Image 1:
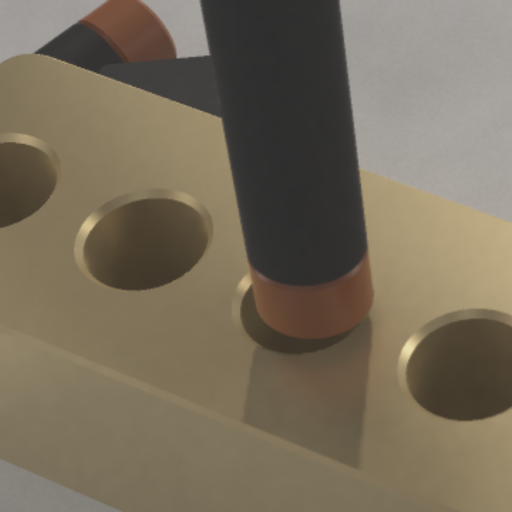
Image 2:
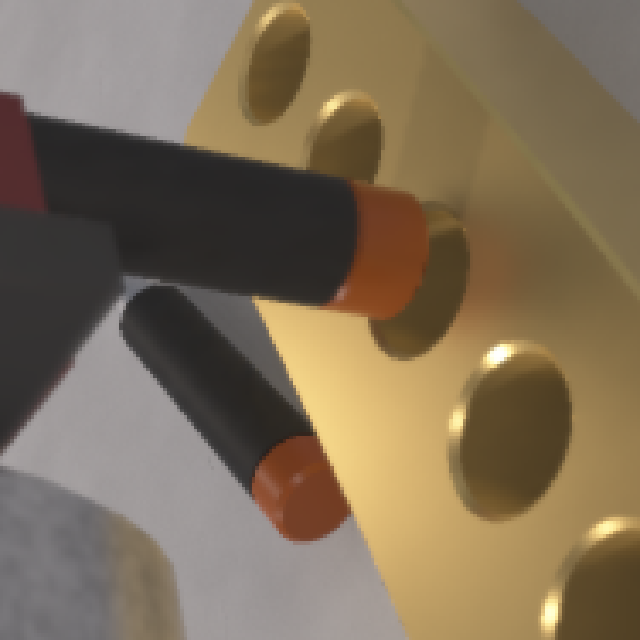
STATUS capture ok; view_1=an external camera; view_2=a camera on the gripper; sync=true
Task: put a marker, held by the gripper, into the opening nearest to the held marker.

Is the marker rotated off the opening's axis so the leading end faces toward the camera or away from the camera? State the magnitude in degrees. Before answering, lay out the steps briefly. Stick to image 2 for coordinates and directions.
If it were straight, the marker would be seen about 52° from end-on
It's seen about 58° from end-on
Its tail end leans 58 - 52 = 6° away from the camera, so its leading end points toward the camera
So: Toward, 6 deg
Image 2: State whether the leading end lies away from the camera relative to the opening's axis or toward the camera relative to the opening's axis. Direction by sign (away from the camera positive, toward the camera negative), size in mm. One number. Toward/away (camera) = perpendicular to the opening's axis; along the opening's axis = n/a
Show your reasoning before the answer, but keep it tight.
Image 2: leading end at (397, 255), opening at (415, 280)
Image 1: leading end at (315, 302), opening at (302, 299)
Let g be the gap along the axis, d the offset away from image 2's camera, and s the offset downward in image 2
s ≈ -2.2 mm
In image 2 it looks 3.0 mm out along the axis: 0.78 g + 0.62 d + 0.01 s = 3.0
In image 1 it looks 1.5 mm across the axis (right is positive): 0.95 d + 0.31 s = 1.5
Solving: g = 2.0 mm, d = 2.3 mm
So: +2.3
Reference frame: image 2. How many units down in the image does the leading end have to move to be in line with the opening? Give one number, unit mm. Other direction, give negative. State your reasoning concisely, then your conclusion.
Leading end at (397, 255), opening at (415, 280)
Gap along the axis ≈ 2.0 mm
Pushed straight in, it lands at (409, 259)
Its miss has a component of 18.7 px up in the image
Scale that way ≈ 8.39 px/mm
Offset = 18.7 / 8.39 = 2.2 mm
So: +2.2
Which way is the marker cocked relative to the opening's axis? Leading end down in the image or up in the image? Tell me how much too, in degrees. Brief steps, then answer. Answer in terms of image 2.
Leading end at (397, 255)
30 mm back along its center line: (178, 214)
If it were straight, that would be at (193, 199)
The difference has a component of 18.5 px down in the image
At about 8.99 px/mm, that's 18.5 / 8.99 = 2.1 mm
Its tail end leans asin(2.1 / 30) = 4° that way, so its leading end points up in the image
So: Up, 4 deg
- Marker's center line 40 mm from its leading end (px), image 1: (279, 61)
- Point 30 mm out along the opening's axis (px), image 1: (251, 138)
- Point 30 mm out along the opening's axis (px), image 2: (212, 225)
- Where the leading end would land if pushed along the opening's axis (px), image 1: (318, 311)
